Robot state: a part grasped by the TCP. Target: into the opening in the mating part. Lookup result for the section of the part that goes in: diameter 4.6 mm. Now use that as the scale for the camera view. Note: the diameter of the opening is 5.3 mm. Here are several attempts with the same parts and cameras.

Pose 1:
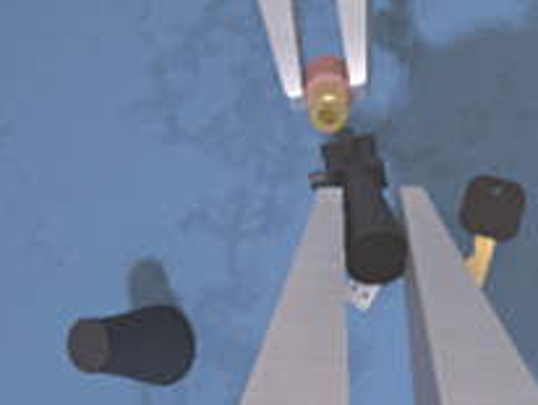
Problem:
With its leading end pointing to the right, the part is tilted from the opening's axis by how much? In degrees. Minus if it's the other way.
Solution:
-6
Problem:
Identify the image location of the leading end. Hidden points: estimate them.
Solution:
[344, 134]
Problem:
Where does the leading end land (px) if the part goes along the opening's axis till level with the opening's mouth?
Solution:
[343, 115]

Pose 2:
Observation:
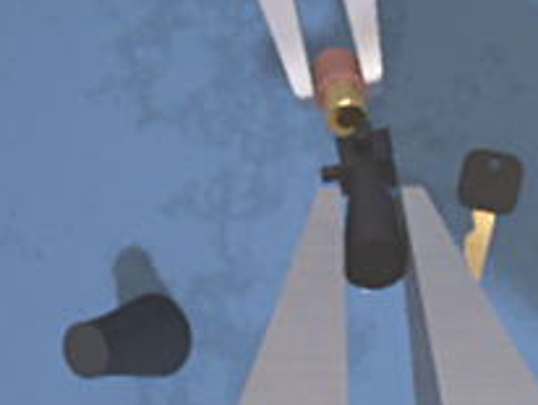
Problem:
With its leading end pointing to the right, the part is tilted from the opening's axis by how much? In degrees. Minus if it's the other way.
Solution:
4
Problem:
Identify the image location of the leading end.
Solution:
[362, 125]
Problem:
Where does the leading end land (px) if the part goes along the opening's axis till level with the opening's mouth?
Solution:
[362, 124]

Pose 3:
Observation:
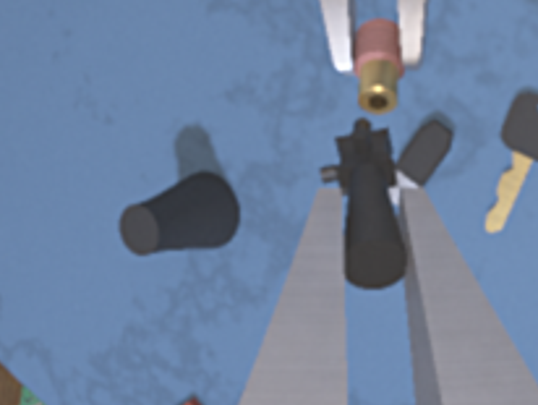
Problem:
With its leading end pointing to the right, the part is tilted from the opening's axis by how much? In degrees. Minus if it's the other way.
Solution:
-5
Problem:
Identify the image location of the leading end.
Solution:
[362, 125]
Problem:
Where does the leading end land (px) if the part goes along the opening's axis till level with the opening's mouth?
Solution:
[364, 100]

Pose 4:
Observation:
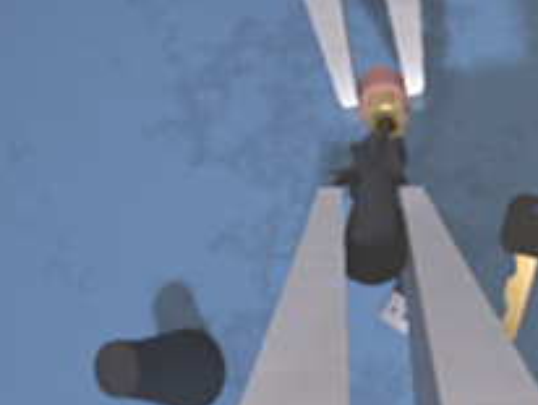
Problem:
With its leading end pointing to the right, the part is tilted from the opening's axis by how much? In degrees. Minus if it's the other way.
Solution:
5
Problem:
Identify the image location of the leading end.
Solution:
[379, 136]
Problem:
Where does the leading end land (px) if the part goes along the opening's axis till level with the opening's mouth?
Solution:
[378, 128]

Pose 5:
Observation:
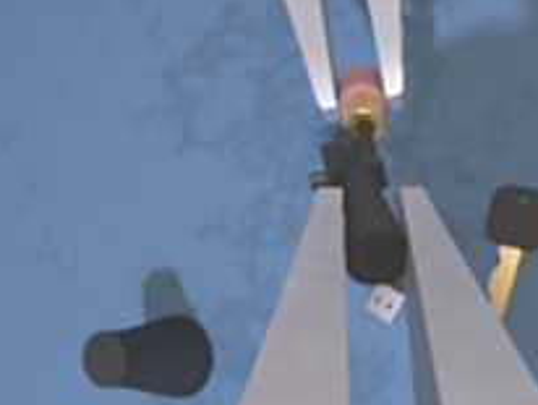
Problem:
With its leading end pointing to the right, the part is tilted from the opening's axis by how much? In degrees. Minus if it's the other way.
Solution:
-6
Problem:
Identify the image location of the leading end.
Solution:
[344, 134]
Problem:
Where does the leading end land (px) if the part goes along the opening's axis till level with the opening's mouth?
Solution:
[343, 128]

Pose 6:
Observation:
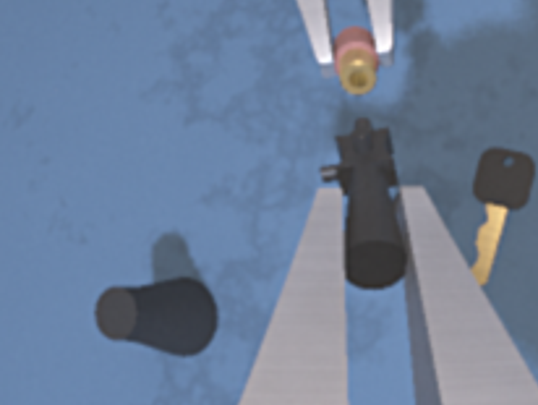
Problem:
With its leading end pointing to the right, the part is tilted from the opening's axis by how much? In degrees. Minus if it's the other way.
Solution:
0
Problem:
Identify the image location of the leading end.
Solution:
[362, 125]
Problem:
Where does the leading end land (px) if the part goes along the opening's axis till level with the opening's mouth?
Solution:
[358, 78]

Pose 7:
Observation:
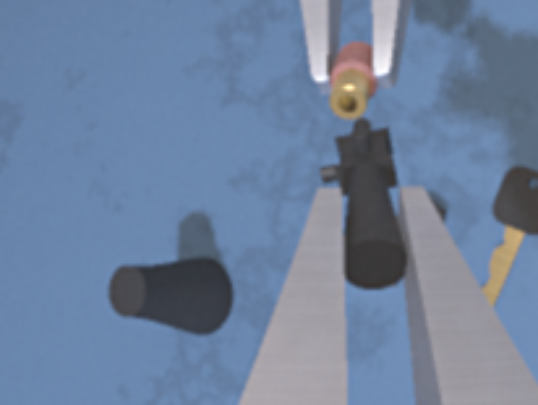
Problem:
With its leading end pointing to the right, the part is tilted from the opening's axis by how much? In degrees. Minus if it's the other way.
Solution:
-9
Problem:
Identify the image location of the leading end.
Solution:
[362, 125]
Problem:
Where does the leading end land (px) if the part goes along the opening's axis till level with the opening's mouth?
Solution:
[369, 95]

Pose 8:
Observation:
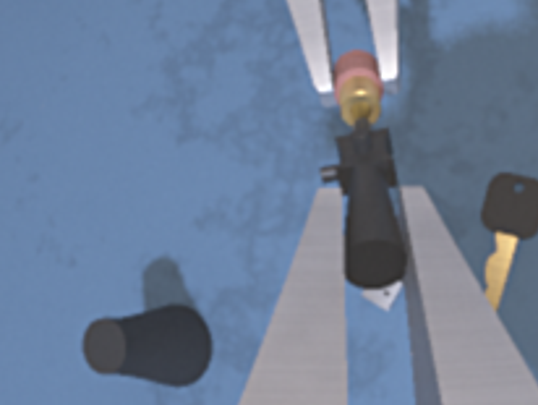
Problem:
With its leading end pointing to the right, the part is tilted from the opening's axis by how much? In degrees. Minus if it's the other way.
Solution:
0
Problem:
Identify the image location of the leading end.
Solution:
[362, 125]
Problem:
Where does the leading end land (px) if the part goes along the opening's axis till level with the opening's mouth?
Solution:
[360, 111]
